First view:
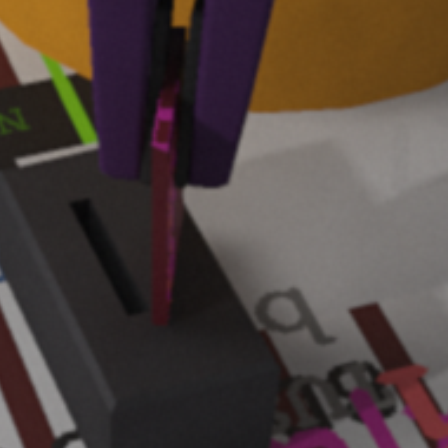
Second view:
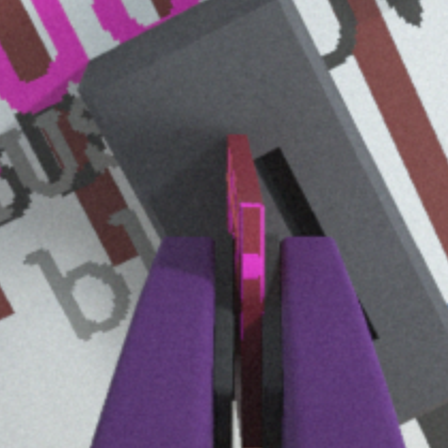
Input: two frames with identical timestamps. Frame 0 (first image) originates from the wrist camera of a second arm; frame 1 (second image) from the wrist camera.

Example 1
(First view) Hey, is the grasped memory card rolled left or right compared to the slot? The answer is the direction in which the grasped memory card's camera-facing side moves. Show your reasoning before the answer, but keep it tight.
Across its leading end, its midline runs from (161, 265) to (175, 266)
Matched to the slot, that would run from (161, 268) to (175, 264)
So it's rolled about 27° left
Answer: Left
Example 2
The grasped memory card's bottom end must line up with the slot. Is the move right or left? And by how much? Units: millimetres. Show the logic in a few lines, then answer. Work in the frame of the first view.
Leading end at (168, 266), slot at (108, 255)
Gap along the axis ≈ 0.3 mm
Pushed straight in, it lands at (168, 267)
Its miss has a component of 60.5 px right
Scale that way ≈ 6.89 px/mm
Offset = 60.5 / 6.89 = 8.8 mm
Answer: 8.8 mm left
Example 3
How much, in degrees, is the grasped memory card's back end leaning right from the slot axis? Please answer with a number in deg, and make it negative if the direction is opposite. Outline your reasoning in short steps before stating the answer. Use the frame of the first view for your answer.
Leading end at (168, 266)
30 mm back along its center line: (170, 95)
If it were straight, that would be at (176, 93)
The difference has a component of 6.6 px left
At about 7.7 px/mm, that's 6.6 / 7.7 = 0.9 mm
Its back end leans asin(0.9 / 30) = 2° that way, so its leading end points right
Answer: -2
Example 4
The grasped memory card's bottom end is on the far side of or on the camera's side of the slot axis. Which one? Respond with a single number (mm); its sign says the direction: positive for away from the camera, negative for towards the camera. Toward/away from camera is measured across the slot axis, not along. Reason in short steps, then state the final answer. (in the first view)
The first view: leading end at (168, 266), slot at (108, 255)
The second view: leading end at (237, 239), slot at (316, 250)
Let g be the gap along the axis, d the offset away from the first view's camera, and s the offset to the right in the first view
s ≈ 8.8 mm
In the first view it looks -1.5 mm out along the axis: 0.74 g + 0.68 d - 0.02 s = -1.5
In the second view it looks -3.2 mm out along the axis: 0.29 g + 0.95 d - 0.12 s = -3.2
Solving: g = 0.4 mm, d = -2.4 mm
Answer: -2.4
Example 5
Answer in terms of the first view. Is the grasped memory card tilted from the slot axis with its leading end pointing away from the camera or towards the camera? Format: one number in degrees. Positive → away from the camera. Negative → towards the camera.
1
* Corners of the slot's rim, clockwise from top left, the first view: (68, 202), (89, 197), (150, 310), (127, 316)
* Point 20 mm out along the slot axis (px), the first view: (109, 144)
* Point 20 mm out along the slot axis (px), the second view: (329, 308)
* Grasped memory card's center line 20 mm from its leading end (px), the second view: (245, 292)
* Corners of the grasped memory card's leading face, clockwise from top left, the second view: (227, 133), (246, 133), (246, 340), (228, 341)
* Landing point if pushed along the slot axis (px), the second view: (237, 238)
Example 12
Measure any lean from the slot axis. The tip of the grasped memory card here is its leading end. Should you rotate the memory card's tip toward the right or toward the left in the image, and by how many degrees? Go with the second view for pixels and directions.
Toward the right, 2°
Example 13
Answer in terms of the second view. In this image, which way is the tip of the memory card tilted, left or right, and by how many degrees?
Left, 2 degrees
